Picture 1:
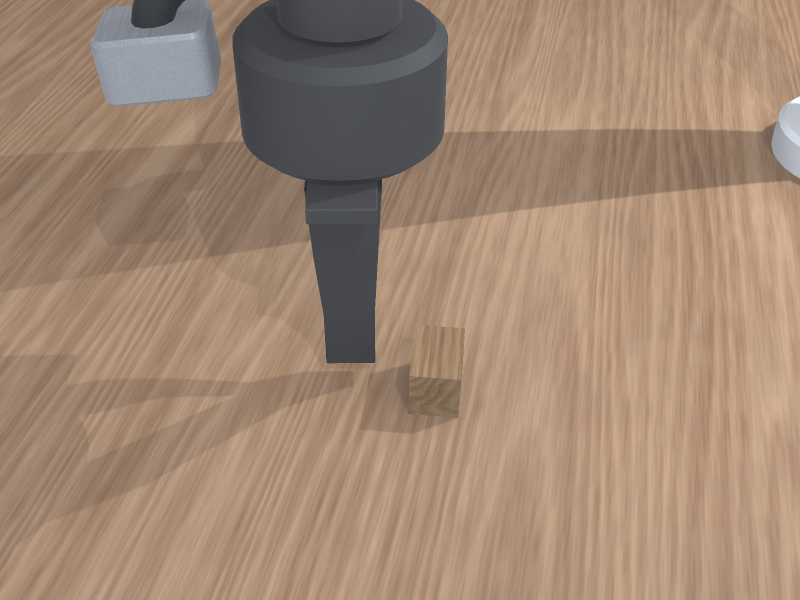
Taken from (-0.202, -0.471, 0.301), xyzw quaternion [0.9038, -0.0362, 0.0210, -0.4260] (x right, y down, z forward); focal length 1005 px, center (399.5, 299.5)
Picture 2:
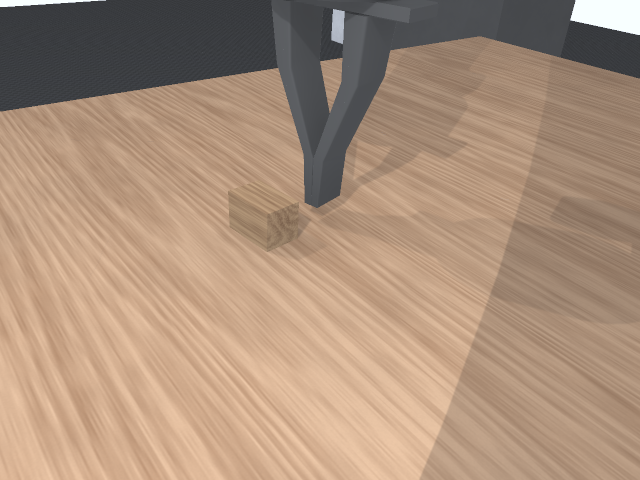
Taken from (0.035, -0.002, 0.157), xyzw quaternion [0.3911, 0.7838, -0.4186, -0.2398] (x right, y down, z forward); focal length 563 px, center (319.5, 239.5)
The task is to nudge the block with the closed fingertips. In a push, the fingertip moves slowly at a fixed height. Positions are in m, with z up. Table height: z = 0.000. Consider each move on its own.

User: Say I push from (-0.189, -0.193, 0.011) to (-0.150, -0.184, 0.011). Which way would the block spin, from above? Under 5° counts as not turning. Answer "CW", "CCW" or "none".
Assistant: CCW

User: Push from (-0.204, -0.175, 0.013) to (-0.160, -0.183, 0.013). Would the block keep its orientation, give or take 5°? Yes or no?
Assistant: No

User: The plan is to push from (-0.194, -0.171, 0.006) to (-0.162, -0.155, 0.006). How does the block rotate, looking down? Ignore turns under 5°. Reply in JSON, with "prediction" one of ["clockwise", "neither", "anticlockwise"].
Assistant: {"prediction": "clockwise"}

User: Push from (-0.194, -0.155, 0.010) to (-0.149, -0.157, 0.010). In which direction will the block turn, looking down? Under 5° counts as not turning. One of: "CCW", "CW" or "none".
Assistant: CW

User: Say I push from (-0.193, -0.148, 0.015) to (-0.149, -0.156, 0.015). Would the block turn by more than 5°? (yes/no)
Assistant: yes

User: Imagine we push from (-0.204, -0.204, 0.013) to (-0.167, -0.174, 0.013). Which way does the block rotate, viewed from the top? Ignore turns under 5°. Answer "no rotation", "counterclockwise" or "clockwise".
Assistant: counterclockwise

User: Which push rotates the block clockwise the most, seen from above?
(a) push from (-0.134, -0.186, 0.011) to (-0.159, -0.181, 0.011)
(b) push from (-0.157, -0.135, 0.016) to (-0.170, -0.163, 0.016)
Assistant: (a)
